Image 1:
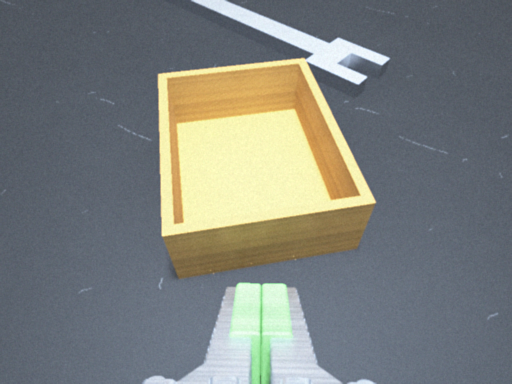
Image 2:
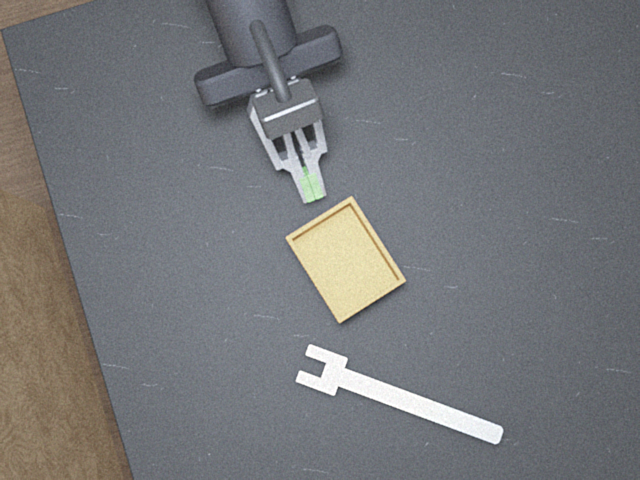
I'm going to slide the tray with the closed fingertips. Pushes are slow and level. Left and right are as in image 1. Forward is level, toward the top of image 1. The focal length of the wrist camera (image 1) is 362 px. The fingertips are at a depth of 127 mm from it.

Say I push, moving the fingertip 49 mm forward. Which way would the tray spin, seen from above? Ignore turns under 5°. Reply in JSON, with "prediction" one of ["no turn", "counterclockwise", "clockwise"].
{"prediction": "no turn"}

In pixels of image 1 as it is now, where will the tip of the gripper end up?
[260, 200]
